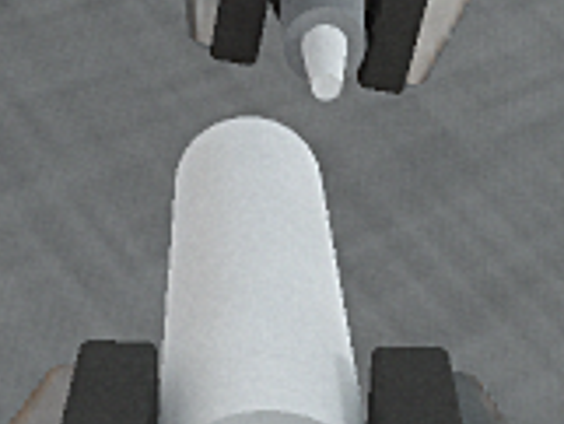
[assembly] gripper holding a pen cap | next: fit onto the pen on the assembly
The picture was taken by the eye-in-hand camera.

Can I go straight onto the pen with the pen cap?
Not yet. Tilt the pen cap's tail end 2.4° left and 8.4° farther from the camera, pivoting on its leading end. Shift the pen cap 7.8 mm right and 9.1 mm closer to the camera. Then guide it straight on.
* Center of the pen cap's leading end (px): (248, 186)
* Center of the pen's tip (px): (326, 86)
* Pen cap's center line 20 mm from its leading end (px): (252, 268)
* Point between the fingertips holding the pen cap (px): (263, 422)
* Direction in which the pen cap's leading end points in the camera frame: [-0.04, -0.46, 0.89]
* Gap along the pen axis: 3.6 mm
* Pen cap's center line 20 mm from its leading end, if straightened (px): (243, 298)
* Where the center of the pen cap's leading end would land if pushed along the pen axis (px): (249, 168)
